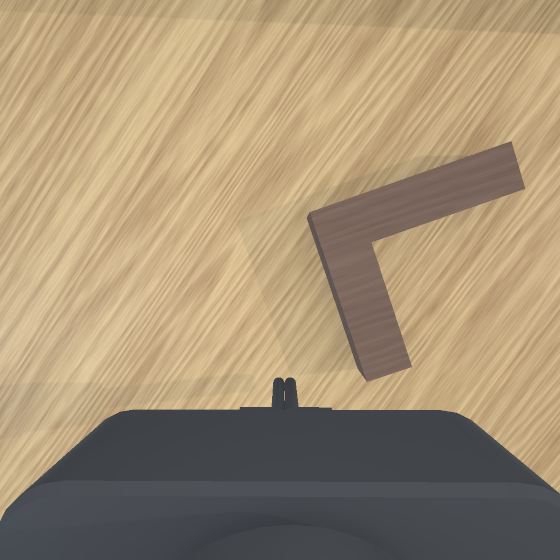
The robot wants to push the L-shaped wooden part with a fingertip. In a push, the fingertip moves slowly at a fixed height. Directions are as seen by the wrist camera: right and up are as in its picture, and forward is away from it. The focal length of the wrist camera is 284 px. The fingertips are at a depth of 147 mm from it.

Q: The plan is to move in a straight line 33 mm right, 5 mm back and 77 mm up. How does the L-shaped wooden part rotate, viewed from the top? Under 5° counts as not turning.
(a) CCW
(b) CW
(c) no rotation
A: b

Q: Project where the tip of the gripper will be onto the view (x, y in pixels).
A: (350, 235)

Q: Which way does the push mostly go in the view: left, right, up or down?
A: up
